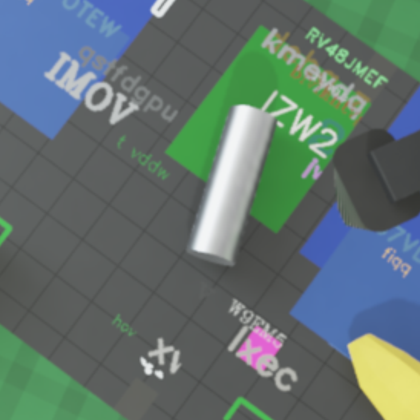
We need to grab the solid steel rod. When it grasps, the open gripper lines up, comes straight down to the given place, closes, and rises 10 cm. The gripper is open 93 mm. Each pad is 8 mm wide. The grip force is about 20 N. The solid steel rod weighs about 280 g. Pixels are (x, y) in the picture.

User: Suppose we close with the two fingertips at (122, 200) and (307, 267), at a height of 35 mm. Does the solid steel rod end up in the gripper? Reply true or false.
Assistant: false
